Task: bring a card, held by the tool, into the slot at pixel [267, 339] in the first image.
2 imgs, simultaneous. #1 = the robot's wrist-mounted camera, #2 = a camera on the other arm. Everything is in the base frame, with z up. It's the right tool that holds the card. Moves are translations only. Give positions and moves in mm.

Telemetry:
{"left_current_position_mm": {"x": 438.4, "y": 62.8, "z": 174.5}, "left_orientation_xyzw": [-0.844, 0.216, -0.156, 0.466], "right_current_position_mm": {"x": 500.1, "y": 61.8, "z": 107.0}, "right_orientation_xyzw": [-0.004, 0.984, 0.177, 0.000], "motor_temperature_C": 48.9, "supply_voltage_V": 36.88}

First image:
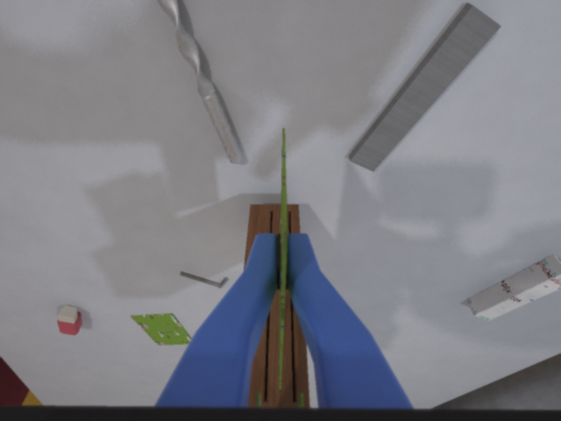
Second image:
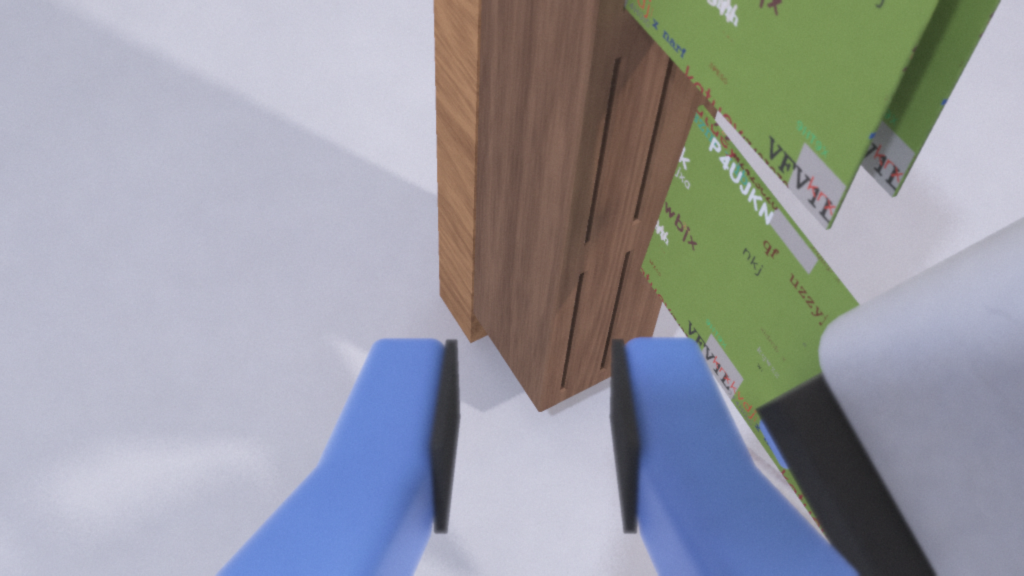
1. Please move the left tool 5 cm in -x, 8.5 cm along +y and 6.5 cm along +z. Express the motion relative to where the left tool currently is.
{"x": -50.0, "y": 85.0, "z": 65.0}
